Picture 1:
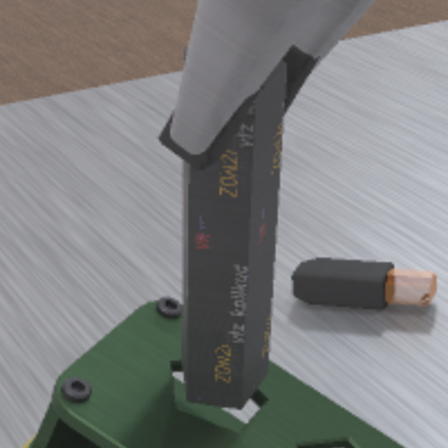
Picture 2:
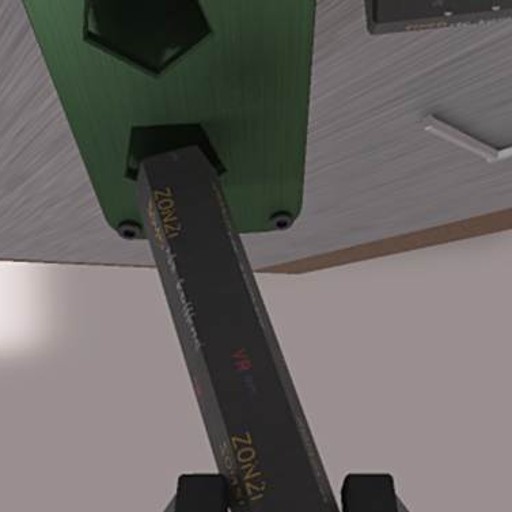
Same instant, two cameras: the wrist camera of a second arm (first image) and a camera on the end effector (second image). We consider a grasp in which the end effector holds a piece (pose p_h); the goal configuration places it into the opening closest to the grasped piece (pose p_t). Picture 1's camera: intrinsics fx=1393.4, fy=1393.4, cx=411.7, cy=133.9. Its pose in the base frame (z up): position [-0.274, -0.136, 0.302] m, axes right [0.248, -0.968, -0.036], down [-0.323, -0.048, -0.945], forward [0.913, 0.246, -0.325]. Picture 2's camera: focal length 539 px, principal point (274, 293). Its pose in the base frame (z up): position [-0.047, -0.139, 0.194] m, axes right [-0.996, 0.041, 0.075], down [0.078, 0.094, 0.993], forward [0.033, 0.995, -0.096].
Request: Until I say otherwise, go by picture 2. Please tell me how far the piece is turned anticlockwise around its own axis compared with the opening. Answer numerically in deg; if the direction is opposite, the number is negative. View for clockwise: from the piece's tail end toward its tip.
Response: 0

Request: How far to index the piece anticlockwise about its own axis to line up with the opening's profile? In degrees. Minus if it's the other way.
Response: 0

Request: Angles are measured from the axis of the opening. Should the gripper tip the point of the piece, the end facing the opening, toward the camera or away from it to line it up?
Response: Away from it

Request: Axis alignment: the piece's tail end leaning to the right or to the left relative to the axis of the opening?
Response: Right

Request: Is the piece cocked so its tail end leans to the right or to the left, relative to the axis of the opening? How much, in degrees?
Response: 17 degrees right

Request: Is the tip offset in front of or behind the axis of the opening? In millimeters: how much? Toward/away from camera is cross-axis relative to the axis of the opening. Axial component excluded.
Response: 0.0 mm
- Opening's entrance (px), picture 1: (216, 391)
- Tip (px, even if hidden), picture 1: (221, 381)
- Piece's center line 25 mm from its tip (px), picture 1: (224, 300)
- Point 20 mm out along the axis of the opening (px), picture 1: (249, 324)
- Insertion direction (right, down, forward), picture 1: [-0.42, 0.80, 0.44]
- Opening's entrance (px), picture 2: (173, 161)
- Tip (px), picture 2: (172, 170)
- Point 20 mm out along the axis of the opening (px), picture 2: (172, 227)
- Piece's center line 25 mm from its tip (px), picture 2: (205, 267)
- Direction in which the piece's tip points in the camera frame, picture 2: [-0.33, -0.89, 0.31]
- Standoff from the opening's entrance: 2.9 mm
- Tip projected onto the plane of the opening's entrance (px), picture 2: (172, 161)
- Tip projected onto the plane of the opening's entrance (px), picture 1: (217, 390)
